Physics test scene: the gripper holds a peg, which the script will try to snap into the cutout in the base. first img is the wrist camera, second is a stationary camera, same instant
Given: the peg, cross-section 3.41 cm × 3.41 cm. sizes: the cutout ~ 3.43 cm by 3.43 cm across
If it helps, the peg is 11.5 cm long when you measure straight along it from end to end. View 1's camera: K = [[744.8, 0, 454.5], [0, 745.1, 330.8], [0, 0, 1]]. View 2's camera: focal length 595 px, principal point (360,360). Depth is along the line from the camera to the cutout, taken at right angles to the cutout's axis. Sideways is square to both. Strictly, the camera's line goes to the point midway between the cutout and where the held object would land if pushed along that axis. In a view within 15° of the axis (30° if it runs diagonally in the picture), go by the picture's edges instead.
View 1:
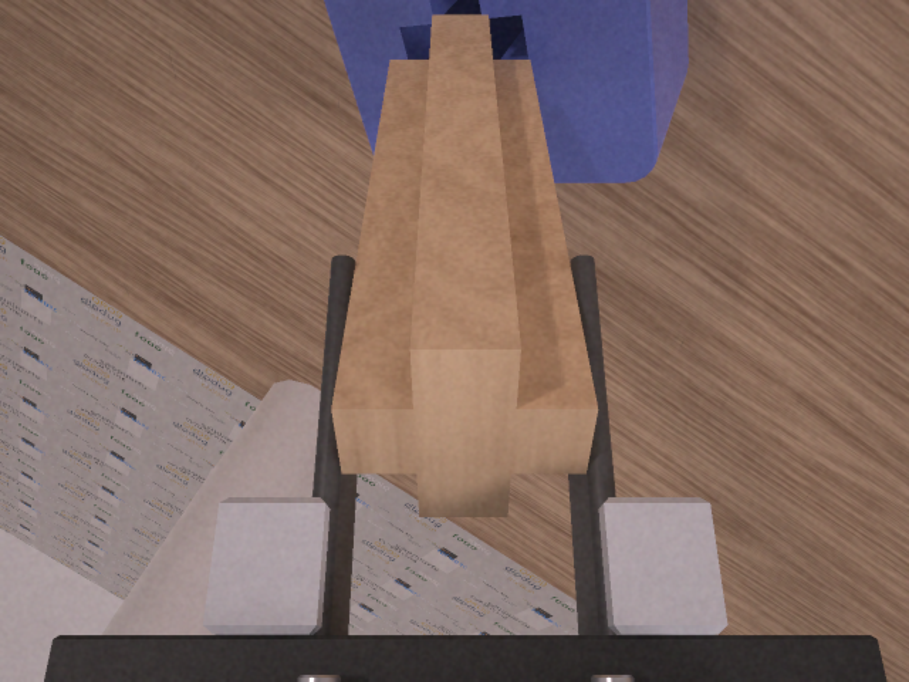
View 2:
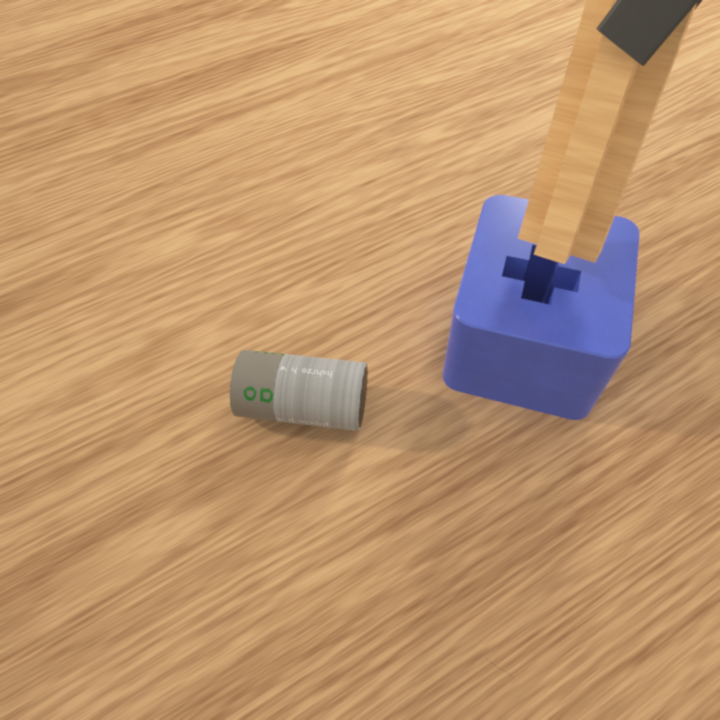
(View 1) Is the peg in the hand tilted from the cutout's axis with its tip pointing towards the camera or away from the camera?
away
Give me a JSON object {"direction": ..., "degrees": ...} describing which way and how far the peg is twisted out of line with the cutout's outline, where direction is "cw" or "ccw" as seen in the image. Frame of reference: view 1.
{"direction": "cw", "degrees": 13}
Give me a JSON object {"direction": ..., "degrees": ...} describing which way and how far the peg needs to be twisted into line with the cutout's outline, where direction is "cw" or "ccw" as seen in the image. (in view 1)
{"direction": "ccw", "degrees": 13}
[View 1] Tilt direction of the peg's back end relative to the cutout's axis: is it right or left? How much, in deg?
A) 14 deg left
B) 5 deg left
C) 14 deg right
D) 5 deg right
C
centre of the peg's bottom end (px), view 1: (460,85)
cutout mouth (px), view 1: (463,47)
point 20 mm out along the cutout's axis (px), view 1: (435,80)
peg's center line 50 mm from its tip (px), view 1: (461,190)
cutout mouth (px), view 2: (541,273)
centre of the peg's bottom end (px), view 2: (559,245)
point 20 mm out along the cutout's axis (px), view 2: (552,242)
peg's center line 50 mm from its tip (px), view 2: (598,128)
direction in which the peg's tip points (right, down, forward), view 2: [-0.10, 0.79, 0.60]
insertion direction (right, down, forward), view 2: [0.03, 0.55, 0.84]
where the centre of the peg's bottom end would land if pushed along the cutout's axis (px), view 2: (550,268)
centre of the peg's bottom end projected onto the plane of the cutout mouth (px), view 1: (480,59)
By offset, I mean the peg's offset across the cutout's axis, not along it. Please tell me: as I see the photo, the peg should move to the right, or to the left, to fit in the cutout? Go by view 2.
To the left
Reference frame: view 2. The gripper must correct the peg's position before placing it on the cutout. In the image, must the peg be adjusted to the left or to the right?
To the left
